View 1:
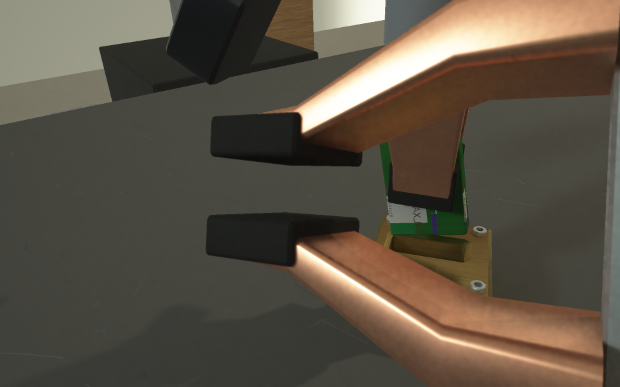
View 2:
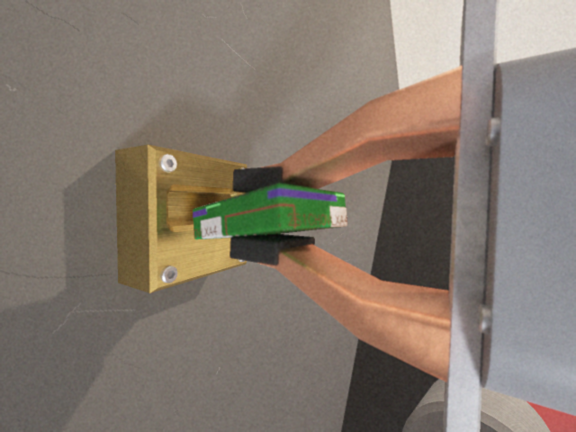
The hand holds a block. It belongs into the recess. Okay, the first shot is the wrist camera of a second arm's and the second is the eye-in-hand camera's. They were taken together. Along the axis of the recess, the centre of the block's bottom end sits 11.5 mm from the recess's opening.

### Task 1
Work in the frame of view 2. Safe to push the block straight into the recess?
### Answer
No. Swing the block's rear end 9 degrees toward the bottom of the picture and 12 degrees further from the camera, pivoting on its leading end. Turn it 3 degrees anticlockwise, as seen from its rear end. Shift the block 5.7 mm toward the top of the picture and 1.0 mm nearer to the camera. Then push it straight in.
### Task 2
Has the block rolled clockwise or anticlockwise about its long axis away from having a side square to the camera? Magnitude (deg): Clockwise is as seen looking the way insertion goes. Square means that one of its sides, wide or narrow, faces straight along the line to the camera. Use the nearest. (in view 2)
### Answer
8 degrees clockwise
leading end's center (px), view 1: [430, 230]
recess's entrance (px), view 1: [427, 245]
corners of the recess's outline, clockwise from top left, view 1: [393, 231], [467, 242], [465, 260], [388, 247]
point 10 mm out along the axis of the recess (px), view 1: [429, 225]
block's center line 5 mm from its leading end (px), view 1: [428, 218]
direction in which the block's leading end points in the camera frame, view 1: [0.17, 0.95, 0.28]
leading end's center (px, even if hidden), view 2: [229, 223]
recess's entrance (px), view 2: [207, 207]
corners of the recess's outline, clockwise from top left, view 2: [171, 189], [234, 193], [234, 221], [171, 226]
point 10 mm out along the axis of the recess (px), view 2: [225, 208]
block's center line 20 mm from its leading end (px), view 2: [264, 217]
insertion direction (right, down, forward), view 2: [-0.86, -0.04, 0.51]
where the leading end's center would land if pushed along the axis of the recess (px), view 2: [208, 222]
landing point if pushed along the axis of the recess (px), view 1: [427, 253]
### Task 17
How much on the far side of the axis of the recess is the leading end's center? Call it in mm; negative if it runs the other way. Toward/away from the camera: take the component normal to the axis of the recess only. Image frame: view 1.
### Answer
-5.8
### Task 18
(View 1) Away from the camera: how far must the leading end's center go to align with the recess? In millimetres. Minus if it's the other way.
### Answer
5.8
